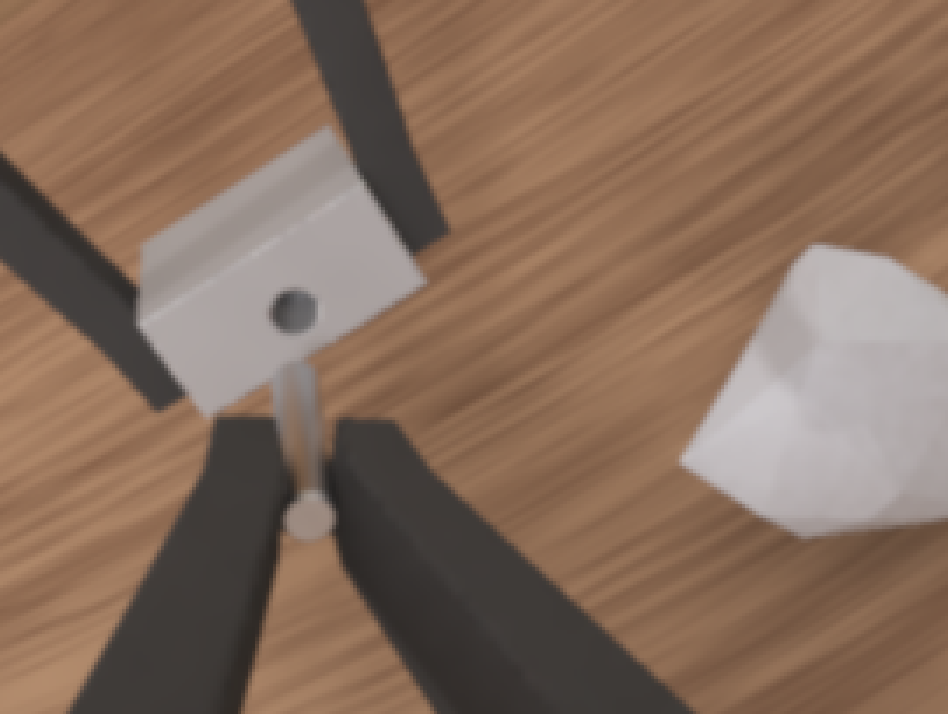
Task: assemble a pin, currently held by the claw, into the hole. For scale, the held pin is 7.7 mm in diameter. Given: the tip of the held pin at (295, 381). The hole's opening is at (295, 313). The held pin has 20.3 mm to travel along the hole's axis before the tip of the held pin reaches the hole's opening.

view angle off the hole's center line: 22°
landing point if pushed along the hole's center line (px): (284, 333)
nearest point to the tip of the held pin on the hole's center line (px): (307, 358)
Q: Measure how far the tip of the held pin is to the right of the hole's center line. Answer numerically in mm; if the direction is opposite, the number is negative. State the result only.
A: -2.8
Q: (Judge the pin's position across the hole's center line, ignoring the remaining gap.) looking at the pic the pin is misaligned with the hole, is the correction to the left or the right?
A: to the right
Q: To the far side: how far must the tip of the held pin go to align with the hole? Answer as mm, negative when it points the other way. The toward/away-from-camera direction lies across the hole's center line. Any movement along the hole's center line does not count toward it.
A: -3.3
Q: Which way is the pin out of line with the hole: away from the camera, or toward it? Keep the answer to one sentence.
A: It is out of line away from the camera.
